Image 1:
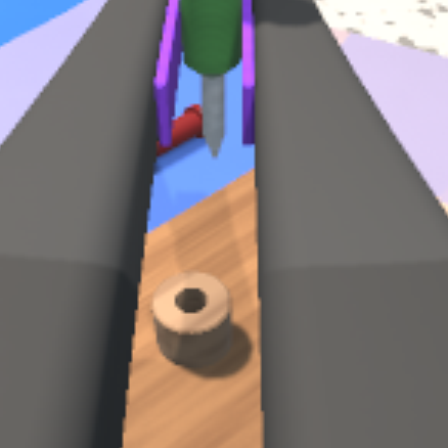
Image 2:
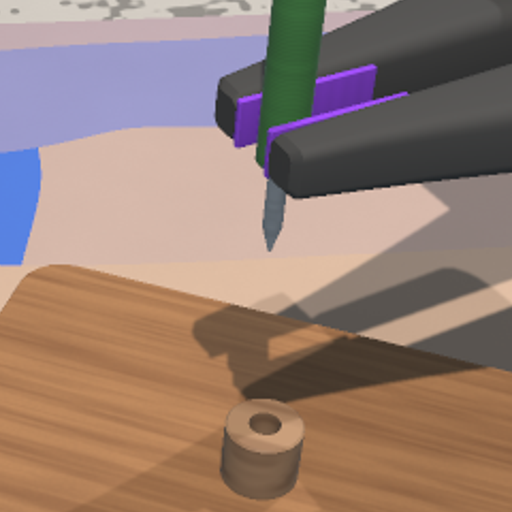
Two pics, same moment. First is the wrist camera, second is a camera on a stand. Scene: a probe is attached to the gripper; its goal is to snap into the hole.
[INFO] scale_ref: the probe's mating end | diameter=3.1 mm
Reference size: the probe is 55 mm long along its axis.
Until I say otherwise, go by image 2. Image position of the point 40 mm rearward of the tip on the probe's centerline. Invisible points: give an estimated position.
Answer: (297, 14)
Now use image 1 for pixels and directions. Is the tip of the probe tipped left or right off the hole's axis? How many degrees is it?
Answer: 0 degrees
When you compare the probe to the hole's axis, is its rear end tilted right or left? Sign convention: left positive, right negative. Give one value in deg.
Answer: 0
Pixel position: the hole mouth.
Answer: (191, 300)
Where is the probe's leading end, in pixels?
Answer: (215, 158)
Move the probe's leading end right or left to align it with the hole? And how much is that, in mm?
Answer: left, 4.7 mm
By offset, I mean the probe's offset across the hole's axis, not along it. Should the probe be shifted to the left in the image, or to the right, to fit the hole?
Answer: It should be shifted to the left.
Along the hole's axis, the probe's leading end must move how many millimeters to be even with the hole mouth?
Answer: 32.4 mm
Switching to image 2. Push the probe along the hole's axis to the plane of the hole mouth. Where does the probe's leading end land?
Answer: (250, 406)
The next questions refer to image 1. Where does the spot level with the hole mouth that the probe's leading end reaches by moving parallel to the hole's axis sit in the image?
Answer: (219, 300)
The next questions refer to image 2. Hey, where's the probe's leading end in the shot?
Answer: (269, 251)
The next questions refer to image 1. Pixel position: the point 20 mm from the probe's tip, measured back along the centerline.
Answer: (211, 34)
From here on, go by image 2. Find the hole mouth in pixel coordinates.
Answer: (265, 423)
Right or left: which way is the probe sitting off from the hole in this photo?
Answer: left
